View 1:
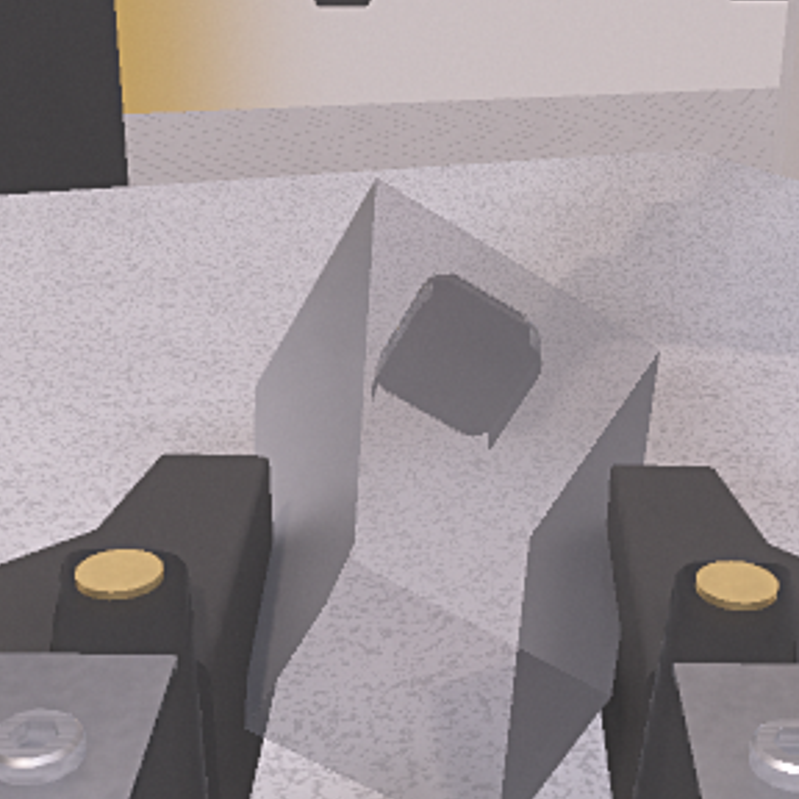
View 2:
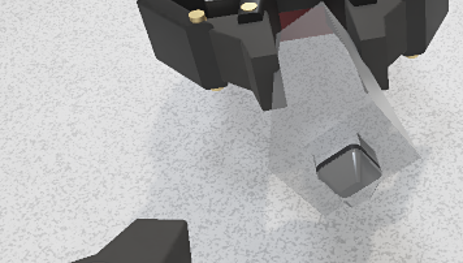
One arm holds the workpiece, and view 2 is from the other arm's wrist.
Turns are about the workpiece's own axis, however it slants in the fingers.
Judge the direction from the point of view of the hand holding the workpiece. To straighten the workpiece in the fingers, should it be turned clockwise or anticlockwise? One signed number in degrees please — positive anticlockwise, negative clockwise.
30
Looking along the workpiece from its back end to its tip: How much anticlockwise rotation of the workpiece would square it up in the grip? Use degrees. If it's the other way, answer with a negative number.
30
